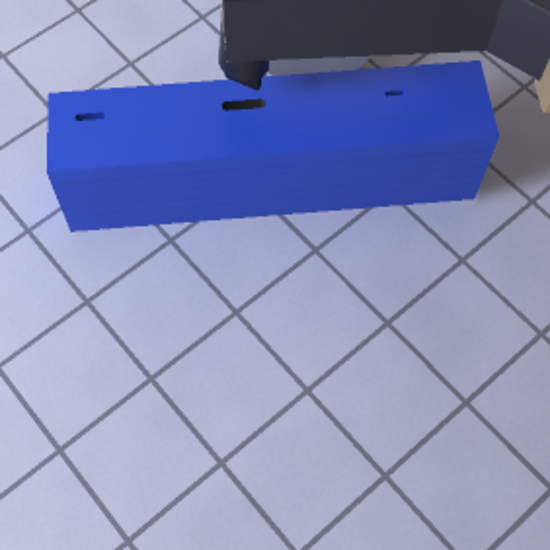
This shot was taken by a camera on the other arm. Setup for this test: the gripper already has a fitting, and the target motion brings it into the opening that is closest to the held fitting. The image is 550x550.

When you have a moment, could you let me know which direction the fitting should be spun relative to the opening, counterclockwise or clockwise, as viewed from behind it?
Counterclockwise

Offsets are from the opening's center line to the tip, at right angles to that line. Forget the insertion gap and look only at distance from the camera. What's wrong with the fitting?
Too far from the camera.

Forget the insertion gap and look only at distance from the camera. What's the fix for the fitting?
Move it toward the camera.
